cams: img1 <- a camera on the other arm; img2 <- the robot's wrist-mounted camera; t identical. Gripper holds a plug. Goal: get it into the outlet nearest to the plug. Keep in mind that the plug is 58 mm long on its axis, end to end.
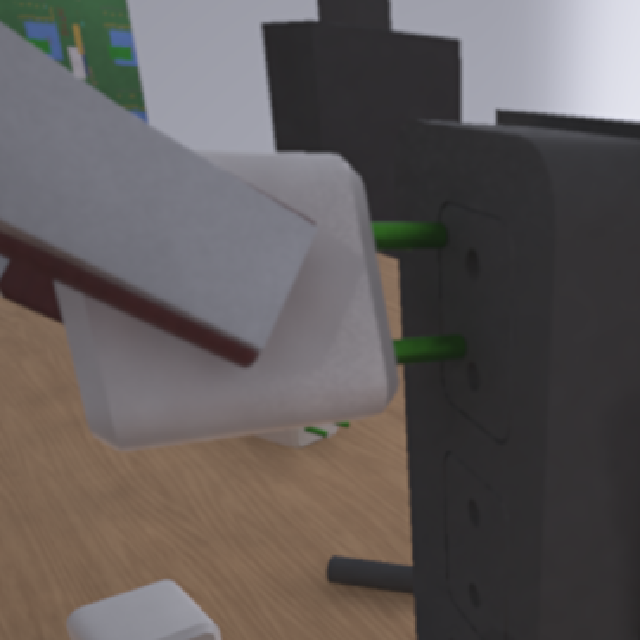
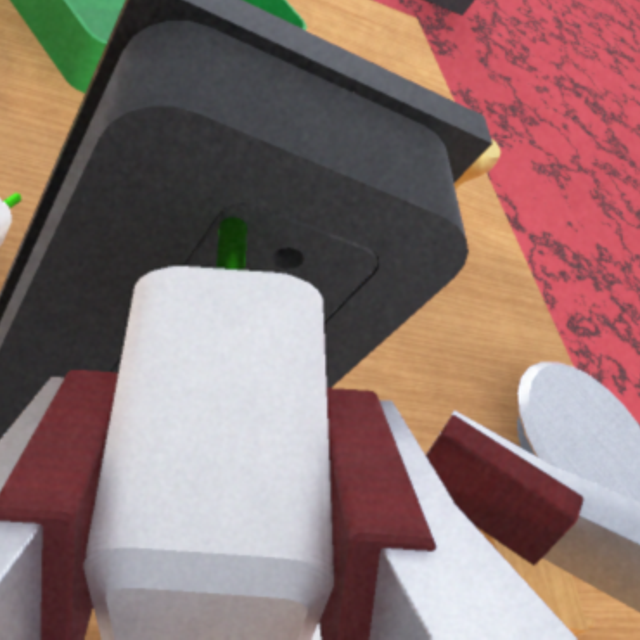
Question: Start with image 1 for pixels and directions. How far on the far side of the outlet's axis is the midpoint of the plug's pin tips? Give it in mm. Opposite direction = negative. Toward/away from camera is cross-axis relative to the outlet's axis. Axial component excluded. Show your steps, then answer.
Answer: Image 1: tip at (453, 291), outlet at (473, 323)
Image 2: tip at (230, 263), outlet at (261, 290)
Let g be the gap along the axis, d the offset away from image 1's camera, and s the offset downward in image 1
s ≈ -5.6 mm
In image 1 it looks 2.7 mm out along the axis: 0.92 g + 0.4 d + 0.01 s = 2.7
In image 2 it looks -5.3 mm across the axis (right is positive): -0.98 d - 0.22 s = -5.3
Solving: g = 0.1 mm, d = 6.7 mm
=> +6.7

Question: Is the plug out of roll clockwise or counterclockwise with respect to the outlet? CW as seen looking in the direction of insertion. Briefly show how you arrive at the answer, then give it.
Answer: Across its tip, its midline runs from (442, 222) to (465, 357)
Matched to the outlet, that would run from (452, 220) to (454, 355)
So it's rolled about 23° counterclockwise
=> counterclockwise
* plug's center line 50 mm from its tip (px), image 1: (129, 309)
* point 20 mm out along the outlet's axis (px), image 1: (356, 332)
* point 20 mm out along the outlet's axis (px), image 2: (258, 389)
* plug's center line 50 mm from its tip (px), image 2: (209, 571)
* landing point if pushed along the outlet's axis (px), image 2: (230, 263)
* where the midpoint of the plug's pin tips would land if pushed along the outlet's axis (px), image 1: (454, 291)

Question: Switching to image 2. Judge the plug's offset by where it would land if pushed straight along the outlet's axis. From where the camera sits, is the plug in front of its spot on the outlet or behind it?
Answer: in front
